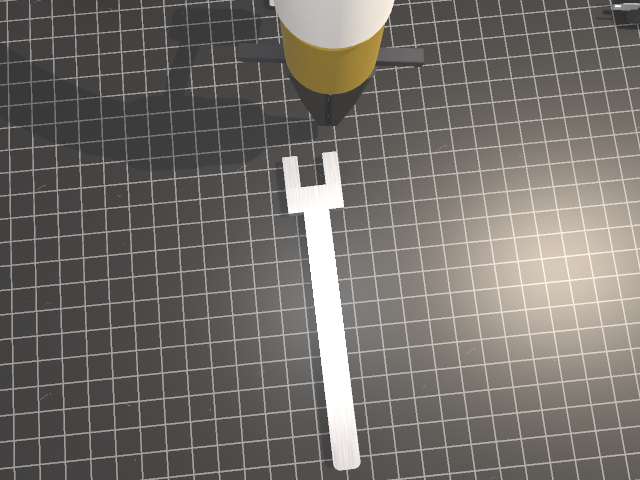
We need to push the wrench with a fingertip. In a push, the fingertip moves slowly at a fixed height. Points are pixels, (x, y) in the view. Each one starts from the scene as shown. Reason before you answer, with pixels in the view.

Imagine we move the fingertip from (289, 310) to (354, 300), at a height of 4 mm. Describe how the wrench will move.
Center of mass: (325, 290)
Looking along the push, its line passes 11 mm right of the center of mass.
Pushing on the right turns it counterclockwise.
Answer: It slides, and turns counterclockwise by about 20° (seen from above).

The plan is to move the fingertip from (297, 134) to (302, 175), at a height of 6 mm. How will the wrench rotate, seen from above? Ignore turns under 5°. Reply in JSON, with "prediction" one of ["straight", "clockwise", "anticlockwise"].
Center of mass: (325, 290)
Looking along the push, its line passes 8 mm right of the center of mass.
The fingertip meets that side 36° from head-on, so it slides along it, and the force ends up near the center of mass.
Answer: {"prediction": "straight"}

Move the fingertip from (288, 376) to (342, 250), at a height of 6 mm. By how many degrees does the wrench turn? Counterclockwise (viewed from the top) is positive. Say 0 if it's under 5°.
Center of mass: (325, 290)
The line of the push goes through the center of mass.
That leaves almost no lever to turn it.
Answer: 0

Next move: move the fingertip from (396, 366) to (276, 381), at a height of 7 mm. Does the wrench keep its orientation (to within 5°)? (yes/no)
Center of mass: (325, 290)
Looking along the push, its line passes 66 mm left of the center of mass.
Pushing on the left turns it clockwise.
Answer: no

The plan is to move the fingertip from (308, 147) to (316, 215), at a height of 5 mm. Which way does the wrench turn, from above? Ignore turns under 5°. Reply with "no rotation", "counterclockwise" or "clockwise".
Center of mass: (325, 290)
The line of the push goes through the center of mass.
That leaves almost no lever to turn it.
Answer: no rotation
